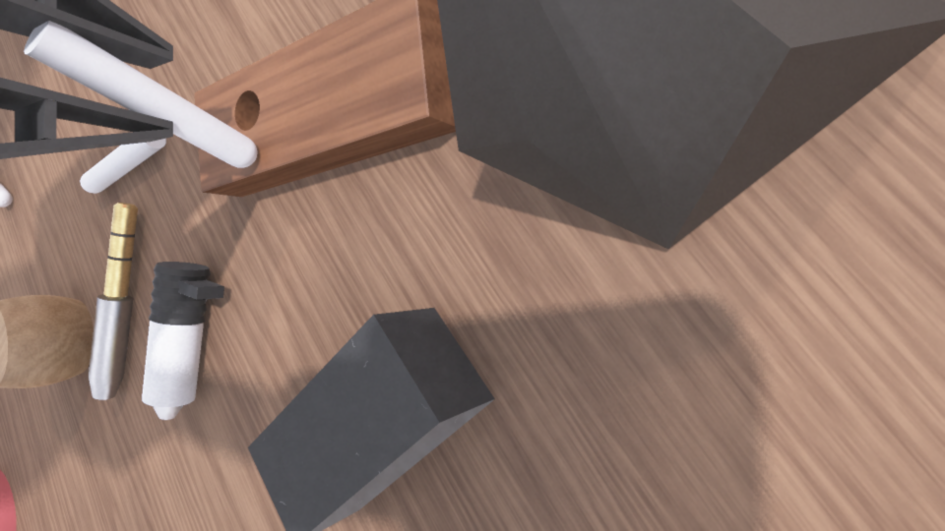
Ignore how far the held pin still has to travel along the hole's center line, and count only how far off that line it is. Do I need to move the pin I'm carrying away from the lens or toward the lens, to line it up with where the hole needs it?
I need to move it away from the lens.

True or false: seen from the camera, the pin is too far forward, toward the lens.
True

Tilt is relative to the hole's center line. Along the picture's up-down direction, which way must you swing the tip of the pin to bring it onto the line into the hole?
Upward

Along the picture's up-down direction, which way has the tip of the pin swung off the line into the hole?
Downward

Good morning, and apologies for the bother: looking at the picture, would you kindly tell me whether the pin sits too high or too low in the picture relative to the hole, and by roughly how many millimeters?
Too low, by 10.4 mm

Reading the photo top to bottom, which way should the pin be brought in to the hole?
Toward the top

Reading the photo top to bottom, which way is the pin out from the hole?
Toward the bottom

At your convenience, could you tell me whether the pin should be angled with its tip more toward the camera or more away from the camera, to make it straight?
Away

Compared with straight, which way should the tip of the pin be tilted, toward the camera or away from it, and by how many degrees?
Away from the camera, 5.3°
